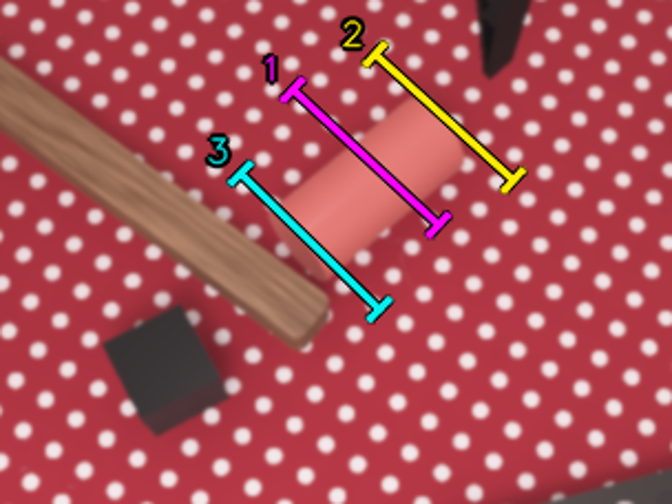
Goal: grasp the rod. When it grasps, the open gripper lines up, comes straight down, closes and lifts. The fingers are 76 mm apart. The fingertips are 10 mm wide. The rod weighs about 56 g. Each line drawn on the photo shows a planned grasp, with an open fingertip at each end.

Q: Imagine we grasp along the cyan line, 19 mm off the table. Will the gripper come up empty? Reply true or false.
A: false
